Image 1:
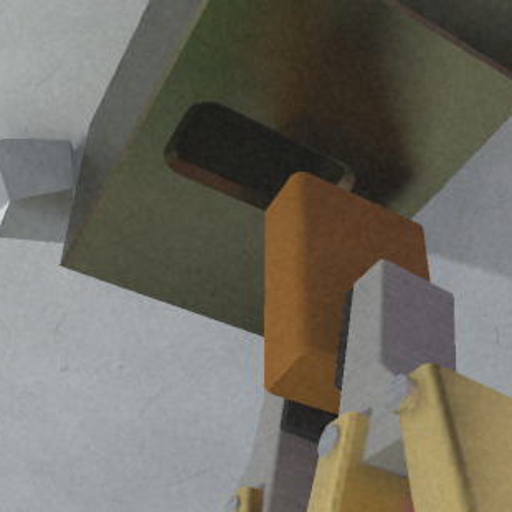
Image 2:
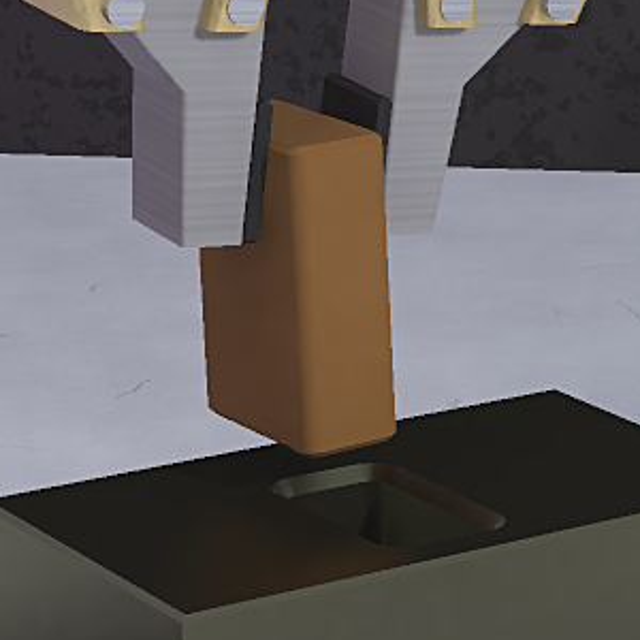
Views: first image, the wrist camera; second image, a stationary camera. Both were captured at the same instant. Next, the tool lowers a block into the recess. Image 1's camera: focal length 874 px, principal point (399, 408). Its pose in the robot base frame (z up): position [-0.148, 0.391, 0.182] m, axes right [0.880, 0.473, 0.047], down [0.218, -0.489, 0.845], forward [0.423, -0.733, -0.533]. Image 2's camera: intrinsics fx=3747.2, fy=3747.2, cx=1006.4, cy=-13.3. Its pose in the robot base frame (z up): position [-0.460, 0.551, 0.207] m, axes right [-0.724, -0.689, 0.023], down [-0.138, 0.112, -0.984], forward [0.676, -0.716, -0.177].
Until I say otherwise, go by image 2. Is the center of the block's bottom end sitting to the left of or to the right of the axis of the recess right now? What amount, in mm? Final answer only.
Left, 10.1 mm
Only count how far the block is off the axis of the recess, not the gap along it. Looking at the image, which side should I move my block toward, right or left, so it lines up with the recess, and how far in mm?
Right, 10.1 mm
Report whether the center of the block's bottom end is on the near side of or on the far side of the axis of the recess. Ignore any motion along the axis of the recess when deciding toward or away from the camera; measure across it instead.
Far side
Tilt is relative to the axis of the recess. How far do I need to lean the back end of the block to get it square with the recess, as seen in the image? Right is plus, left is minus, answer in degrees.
2°
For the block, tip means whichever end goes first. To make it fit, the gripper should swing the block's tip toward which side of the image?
Left
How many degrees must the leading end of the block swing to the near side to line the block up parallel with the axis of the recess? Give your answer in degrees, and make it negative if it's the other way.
1
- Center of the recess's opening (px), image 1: (261, 168)
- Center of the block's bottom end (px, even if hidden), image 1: (345, 219)
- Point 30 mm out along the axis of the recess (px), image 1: (254, 305)
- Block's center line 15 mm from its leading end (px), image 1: (349, 284)
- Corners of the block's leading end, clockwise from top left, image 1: (298, 169), (421, 225), (387, 263), (267, 212)
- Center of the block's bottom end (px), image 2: (301, 425)
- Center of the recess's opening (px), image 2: (387, 503)
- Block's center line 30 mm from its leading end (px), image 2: (288, 184)
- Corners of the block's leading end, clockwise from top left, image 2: (211, 411), (290, 393), (393, 439), (312, 458)
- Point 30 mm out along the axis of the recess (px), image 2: (385, 258)
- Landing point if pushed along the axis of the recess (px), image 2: (301, 476)
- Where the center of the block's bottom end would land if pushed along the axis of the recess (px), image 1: (345, 193)
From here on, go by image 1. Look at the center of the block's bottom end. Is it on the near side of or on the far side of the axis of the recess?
Far side
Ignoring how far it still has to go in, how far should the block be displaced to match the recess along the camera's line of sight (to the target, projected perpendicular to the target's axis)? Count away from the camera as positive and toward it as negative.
-4.8 mm
